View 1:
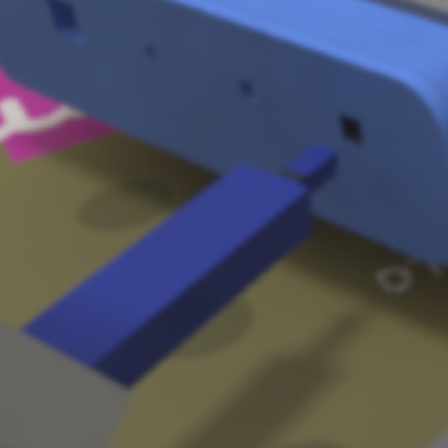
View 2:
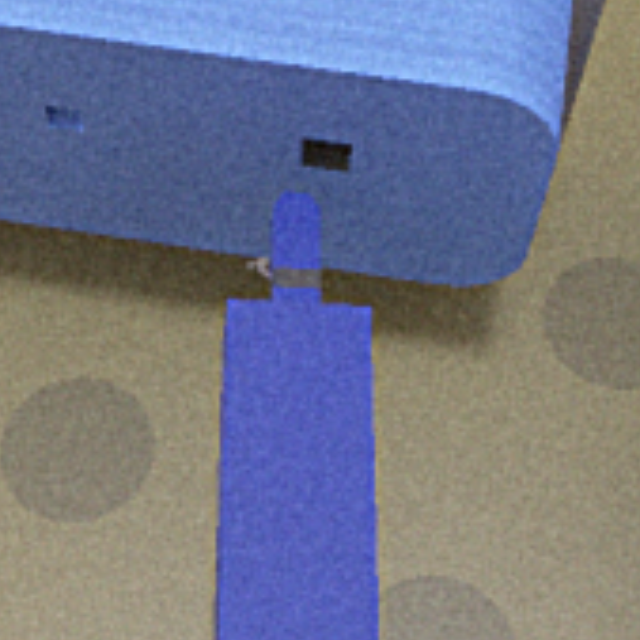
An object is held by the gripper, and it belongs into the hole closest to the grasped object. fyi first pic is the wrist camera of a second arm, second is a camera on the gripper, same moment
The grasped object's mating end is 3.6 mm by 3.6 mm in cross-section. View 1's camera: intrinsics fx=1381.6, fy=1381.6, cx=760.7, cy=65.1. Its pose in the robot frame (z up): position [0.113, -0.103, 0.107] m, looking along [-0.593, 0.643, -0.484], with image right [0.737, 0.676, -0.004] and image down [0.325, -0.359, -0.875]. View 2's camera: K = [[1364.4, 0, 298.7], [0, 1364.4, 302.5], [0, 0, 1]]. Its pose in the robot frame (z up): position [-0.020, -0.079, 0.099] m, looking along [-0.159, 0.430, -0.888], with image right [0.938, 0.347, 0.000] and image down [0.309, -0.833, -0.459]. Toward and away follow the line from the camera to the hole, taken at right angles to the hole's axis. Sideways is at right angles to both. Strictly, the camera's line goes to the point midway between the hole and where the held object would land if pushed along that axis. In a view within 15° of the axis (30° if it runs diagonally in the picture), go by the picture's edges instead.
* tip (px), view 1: (332, 154)
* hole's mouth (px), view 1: (351, 129)
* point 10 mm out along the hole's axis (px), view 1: (294, 163)
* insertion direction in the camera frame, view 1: [0.53, -0.41, 0.74]
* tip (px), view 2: (294, 198)
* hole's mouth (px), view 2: (325, 155)
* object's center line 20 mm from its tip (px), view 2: (294, 426)
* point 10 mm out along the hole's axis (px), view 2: (305, 263)
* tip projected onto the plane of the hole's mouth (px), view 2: (299, 175)
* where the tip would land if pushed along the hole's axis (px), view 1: (344, 146)
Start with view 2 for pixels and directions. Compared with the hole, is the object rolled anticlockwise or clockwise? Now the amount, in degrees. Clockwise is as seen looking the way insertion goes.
Unclear from this view: somewhere between 38° clockwise and 2° clockwise. A closer look or another angle would help.
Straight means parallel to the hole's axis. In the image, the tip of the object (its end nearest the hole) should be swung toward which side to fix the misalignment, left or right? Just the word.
right
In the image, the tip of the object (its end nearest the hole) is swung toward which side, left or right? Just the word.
left
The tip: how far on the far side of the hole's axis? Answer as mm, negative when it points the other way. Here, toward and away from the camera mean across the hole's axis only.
3.7
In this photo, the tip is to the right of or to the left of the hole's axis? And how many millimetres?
1.8 mm left
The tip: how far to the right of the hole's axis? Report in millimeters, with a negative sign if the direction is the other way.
-1.8
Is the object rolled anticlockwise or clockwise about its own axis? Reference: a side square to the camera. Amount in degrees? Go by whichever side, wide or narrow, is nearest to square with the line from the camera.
Unclear from this view: probably between 28° clockwise and 8° anticlockwise. I'd look again from closer, or from another side.
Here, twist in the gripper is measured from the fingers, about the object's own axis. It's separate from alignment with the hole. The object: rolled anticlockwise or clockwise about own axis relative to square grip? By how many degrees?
Hard to tell from this view: probably between 11° clockwise and 25° anticlockwise. I'd look again from closer, or from another side.
